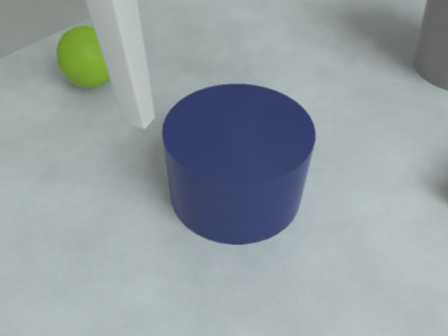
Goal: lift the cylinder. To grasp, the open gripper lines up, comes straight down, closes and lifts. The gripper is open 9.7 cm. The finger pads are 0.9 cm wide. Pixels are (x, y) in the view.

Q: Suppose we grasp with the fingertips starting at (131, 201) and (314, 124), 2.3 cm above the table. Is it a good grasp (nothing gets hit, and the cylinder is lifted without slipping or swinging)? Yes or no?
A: Yes
